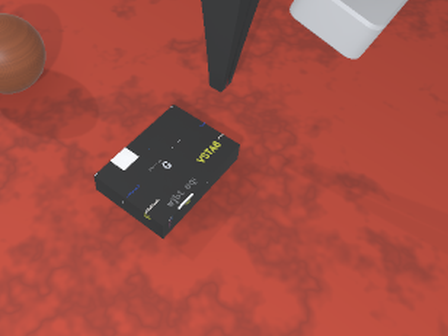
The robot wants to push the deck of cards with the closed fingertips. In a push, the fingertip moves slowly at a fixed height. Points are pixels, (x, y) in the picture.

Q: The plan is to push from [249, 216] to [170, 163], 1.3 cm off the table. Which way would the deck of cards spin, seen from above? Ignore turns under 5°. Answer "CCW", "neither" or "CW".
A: neither
